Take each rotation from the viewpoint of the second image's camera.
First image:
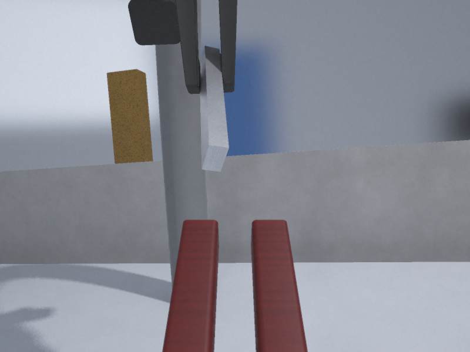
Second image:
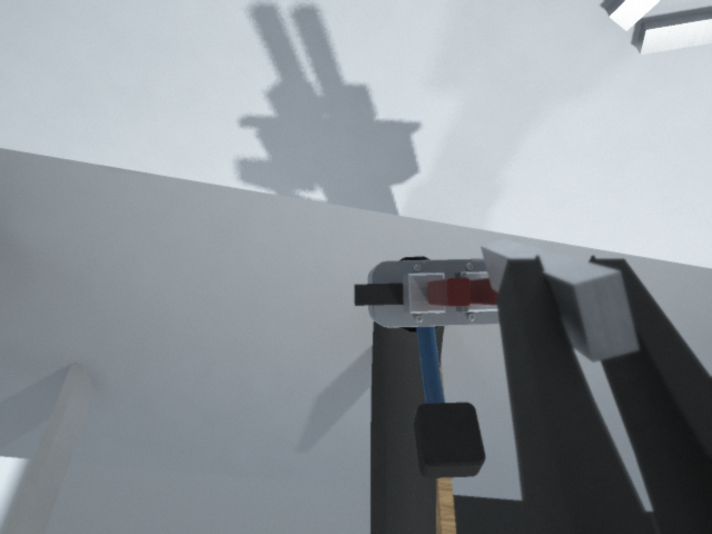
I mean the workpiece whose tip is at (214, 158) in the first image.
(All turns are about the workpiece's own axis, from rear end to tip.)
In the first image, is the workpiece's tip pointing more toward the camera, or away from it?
toward
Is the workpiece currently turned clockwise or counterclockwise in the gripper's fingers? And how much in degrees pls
17 degrees counterclockwise
